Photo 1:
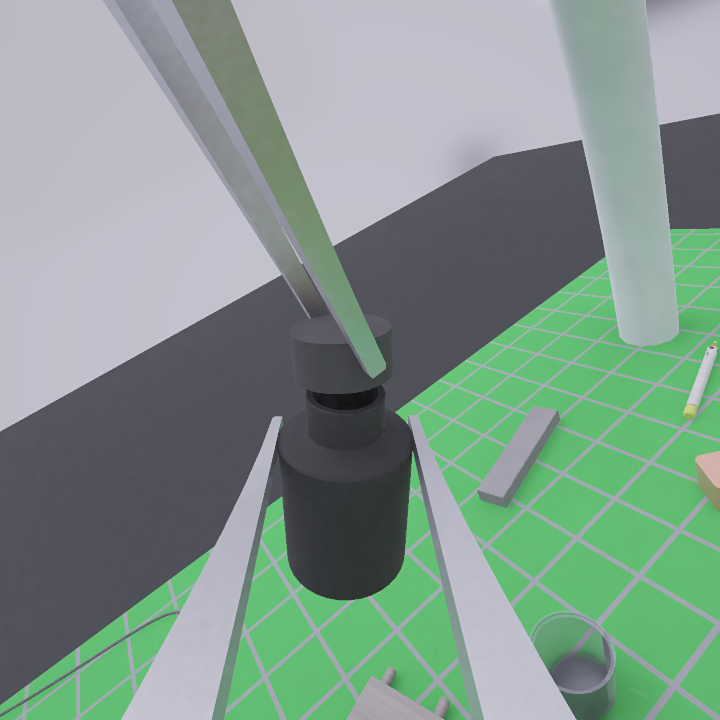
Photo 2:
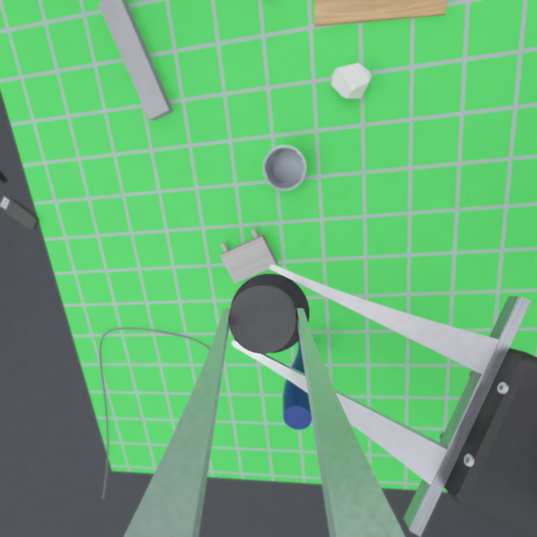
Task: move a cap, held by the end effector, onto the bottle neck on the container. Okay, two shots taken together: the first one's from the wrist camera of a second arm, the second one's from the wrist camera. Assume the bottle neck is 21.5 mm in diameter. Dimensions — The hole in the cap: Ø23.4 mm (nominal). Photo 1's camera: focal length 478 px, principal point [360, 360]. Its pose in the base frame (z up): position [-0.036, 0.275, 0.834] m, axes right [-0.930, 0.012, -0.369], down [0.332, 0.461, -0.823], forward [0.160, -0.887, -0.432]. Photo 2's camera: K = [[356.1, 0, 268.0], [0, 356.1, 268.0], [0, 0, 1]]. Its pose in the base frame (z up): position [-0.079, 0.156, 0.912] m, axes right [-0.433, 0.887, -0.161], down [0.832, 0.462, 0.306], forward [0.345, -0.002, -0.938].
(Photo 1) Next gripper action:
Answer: Tilt the cap's back end 3° right and 7° to the near side, pivoting on its leading end. Shift the cap 2 mm to the near side. Then guide it straight on.
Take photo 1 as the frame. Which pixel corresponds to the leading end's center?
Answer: [343, 373]
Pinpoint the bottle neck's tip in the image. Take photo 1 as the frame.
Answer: [345, 391]
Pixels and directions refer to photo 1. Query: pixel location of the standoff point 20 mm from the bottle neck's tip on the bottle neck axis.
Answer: [345, 322]
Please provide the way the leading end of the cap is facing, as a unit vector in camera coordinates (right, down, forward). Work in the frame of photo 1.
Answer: [0.05, 0.93, 0.36]
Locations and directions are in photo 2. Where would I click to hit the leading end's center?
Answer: [265, 316]
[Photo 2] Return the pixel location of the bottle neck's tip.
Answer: [270, 316]
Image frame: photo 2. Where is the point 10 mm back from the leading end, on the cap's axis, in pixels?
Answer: [262, 318]
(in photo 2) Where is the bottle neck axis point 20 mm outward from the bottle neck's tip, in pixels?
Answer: [271, 321]
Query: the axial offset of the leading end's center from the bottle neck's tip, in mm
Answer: 4
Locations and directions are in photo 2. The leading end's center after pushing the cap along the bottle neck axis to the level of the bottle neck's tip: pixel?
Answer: [265, 315]
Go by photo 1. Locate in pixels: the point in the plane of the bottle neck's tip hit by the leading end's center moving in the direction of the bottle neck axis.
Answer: [343, 387]
